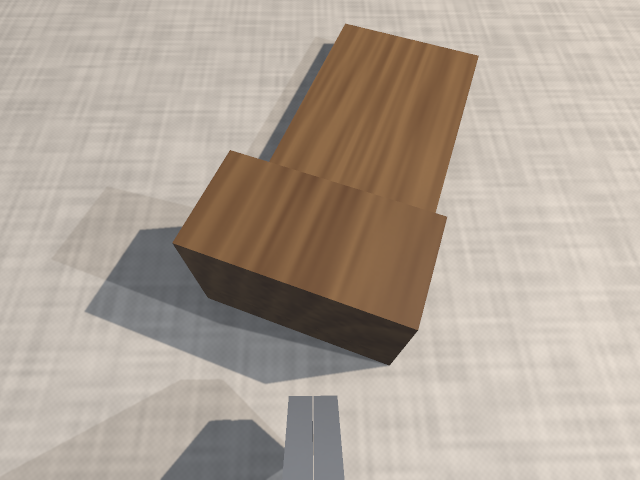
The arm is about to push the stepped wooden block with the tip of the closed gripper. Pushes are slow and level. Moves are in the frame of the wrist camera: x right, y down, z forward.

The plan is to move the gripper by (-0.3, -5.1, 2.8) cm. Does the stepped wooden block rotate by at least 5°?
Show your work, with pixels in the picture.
The push goes from (313, 429) to (306, 217).
In the picture, it goes mostly up.
The center of mass is at (347, 189).
The push's line passes left of the center of mass.
Pushing up, left of the center of mass, turns it clockwise.
Answer: Yes
